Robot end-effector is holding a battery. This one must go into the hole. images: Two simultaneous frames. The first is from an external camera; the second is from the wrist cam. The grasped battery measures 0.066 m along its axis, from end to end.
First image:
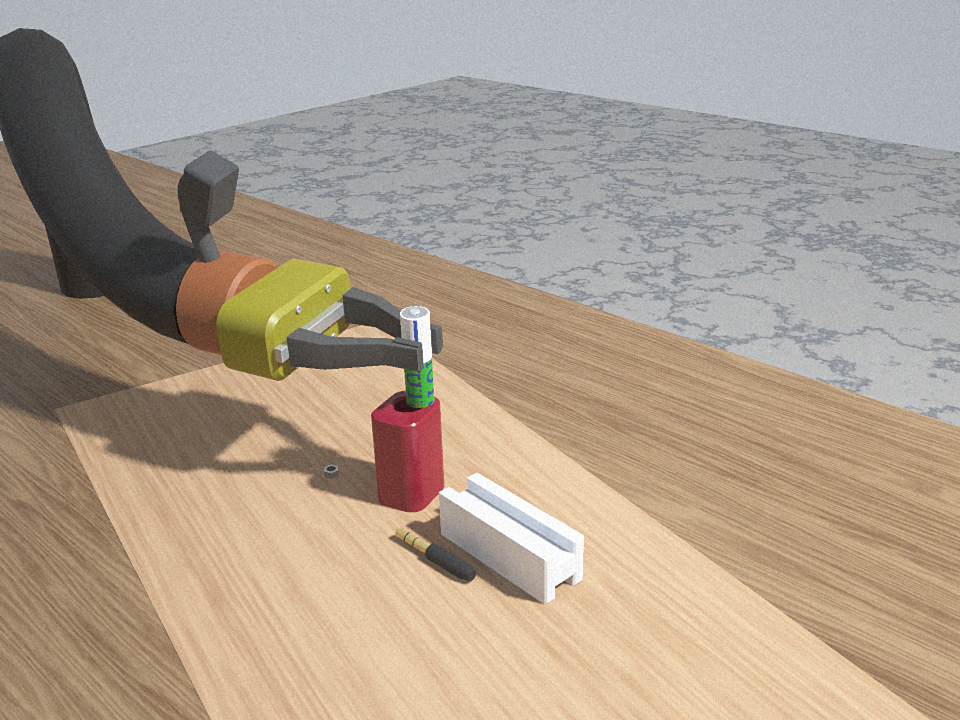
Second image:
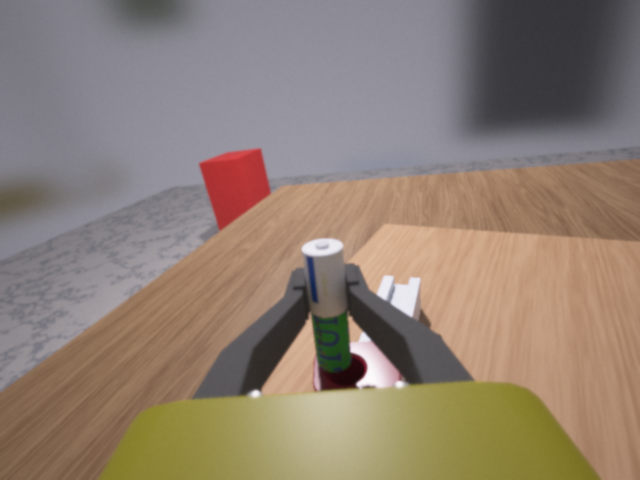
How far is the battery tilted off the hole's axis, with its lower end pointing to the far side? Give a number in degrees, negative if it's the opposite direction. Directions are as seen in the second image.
-1
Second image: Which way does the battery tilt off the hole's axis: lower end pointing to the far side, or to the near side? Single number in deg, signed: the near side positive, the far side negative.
1
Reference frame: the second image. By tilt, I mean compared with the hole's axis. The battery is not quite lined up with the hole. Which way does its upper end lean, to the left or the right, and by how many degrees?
To the right, 3°
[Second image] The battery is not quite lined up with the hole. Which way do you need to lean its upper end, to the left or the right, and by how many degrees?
To the left, 3°
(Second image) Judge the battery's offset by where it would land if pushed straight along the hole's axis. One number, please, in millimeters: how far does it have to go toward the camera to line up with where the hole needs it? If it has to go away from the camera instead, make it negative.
+6.4 mm
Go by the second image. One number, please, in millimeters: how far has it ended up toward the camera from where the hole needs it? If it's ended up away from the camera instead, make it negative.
-6.4 mm
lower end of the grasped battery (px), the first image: [420, 400]
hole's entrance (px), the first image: [408, 403]
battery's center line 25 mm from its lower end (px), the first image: [418, 367]
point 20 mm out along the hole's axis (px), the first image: [406, 376]
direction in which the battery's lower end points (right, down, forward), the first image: [0.03, 0.87, 0.50]
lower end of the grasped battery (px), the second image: [334, 359]
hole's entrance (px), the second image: [345, 367]
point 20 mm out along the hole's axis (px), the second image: [341, 337]
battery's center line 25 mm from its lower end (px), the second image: [330, 320]
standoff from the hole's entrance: 0.6 mm
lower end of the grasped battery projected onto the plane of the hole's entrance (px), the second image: [334, 360]
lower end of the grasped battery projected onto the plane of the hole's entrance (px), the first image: [420, 401]
